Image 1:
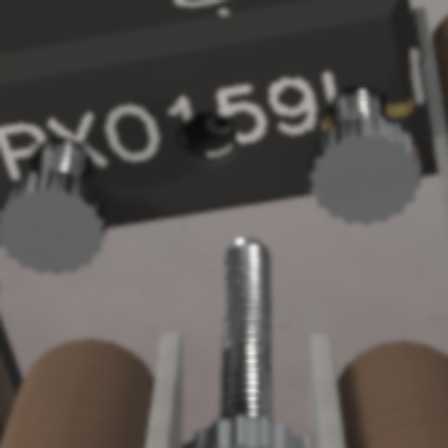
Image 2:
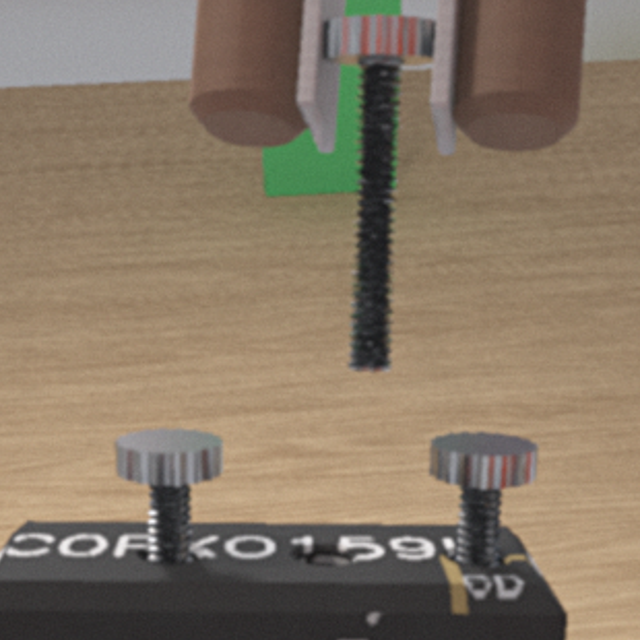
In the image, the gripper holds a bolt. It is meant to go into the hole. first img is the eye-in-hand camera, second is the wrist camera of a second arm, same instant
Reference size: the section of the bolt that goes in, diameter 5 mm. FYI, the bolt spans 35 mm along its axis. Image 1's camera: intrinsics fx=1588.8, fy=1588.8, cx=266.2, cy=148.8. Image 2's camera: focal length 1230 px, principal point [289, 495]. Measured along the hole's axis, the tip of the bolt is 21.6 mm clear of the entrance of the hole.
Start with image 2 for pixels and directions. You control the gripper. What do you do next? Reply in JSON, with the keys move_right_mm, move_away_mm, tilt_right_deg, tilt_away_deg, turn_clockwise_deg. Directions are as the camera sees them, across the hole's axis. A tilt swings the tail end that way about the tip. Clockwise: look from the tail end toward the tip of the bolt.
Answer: {"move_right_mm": -4.5, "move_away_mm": 0.8, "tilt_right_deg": 0, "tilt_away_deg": -2, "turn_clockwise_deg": 0}
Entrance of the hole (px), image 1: [209, 139]
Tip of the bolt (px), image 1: [247, 256]
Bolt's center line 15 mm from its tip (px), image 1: [246, 346]
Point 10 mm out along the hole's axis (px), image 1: [207, 189]
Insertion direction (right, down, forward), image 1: [0.00, -0.56, 0.83]
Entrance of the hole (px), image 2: [324, 554]
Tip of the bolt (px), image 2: [369, 369]
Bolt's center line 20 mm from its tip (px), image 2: [376, 179]
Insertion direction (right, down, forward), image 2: [-0.01, 0.96, 0.27]
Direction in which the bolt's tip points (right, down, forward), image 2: [-0.02, 0.97, 0.24]
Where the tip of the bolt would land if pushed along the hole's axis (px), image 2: [363, 557]
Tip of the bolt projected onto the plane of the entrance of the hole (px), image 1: [248, 141]
